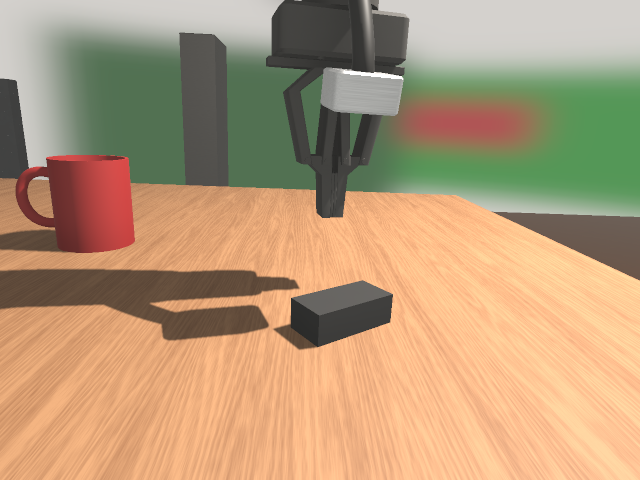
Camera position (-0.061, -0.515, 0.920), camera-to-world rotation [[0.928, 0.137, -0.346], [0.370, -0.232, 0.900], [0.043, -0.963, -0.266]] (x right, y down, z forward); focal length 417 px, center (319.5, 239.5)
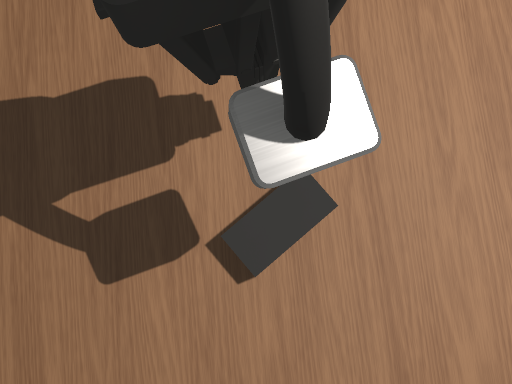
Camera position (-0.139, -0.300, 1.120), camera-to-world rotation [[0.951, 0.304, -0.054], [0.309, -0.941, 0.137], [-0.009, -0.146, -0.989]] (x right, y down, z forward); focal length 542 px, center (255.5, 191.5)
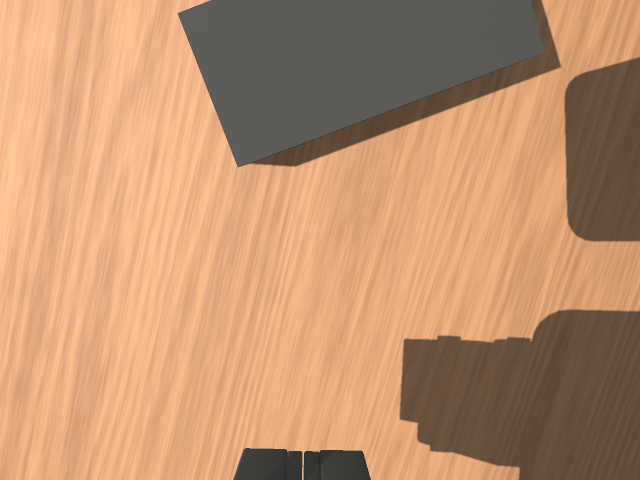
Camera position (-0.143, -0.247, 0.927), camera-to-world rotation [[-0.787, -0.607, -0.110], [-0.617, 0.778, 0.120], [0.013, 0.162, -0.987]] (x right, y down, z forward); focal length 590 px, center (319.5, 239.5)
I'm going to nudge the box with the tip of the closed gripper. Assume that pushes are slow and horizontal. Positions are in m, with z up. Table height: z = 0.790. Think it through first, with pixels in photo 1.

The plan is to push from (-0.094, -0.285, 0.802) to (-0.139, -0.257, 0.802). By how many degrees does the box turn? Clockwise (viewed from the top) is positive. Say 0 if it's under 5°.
Center of mass: (342, 310)
Path: (403, 332) to (345, 301)
Looking along the push, its line passes 0.009 m right of the center of mass.
Pushing on the right turns it counterclockwise.
Answer: -43
